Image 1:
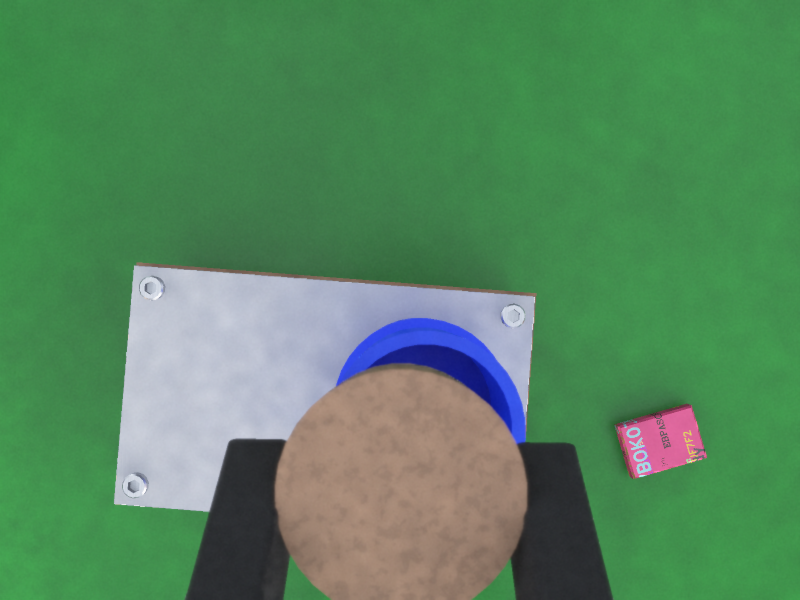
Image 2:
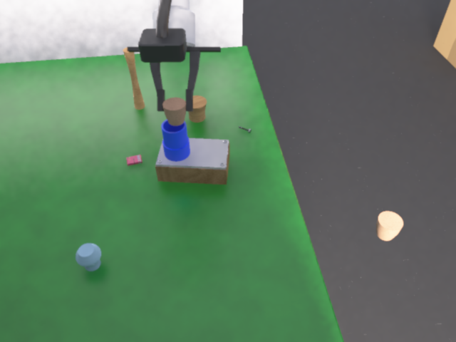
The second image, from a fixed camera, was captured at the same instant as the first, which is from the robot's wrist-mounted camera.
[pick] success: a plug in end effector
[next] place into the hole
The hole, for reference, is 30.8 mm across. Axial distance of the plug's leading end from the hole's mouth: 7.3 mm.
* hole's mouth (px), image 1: [426, 430]
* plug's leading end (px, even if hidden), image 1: [401, 441]
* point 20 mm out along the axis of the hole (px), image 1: [431, 453]
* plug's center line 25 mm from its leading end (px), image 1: [401, 485]
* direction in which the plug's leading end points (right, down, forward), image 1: [0.01, -0.02, 1.00]
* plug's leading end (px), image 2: [176, 121]
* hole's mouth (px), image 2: [173, 125]
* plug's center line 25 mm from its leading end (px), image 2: [174, 106]
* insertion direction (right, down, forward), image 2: [0.00, 0.71, 0.70]
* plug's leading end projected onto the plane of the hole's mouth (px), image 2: [176, 124]
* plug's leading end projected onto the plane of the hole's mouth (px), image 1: [401, 434]

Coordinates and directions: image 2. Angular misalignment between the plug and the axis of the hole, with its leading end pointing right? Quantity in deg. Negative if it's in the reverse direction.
0

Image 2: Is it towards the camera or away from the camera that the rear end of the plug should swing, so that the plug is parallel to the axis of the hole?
towards

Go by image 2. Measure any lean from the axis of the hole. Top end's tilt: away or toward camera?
away

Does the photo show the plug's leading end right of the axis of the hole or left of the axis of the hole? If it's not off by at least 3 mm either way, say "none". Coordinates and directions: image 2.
right

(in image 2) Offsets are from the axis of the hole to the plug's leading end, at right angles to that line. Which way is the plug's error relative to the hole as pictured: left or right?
Right

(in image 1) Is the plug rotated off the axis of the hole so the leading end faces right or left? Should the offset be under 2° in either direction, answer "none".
none
